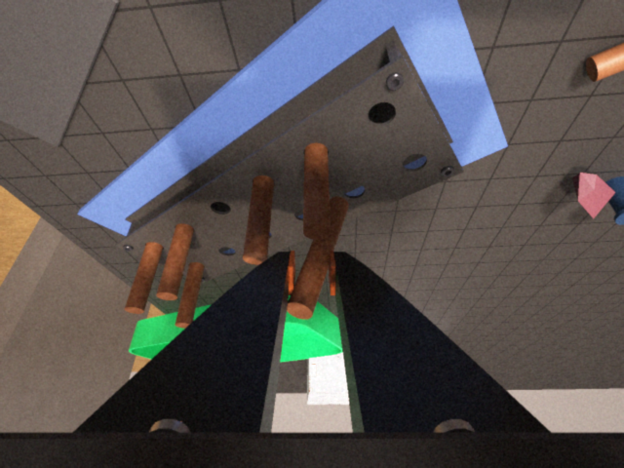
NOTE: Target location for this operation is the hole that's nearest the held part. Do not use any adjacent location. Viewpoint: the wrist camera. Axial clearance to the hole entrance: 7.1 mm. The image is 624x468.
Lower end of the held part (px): [338, 204]
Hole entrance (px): [354, 191]
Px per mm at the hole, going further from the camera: 1.4
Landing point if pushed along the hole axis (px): [337, 192]

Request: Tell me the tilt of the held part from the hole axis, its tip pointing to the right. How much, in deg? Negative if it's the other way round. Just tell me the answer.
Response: 15

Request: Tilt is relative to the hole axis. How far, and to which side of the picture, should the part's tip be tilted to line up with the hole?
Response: 15° to the left

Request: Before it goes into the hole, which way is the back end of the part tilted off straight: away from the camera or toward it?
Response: The back end is tilted 13° toward the camera.

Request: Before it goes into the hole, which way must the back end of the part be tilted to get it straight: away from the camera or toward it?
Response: The back end must be tilted 13° away from the camera.
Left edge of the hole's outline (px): [343, 192]
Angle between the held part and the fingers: 30 degrees
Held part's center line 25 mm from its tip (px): [324, 242]
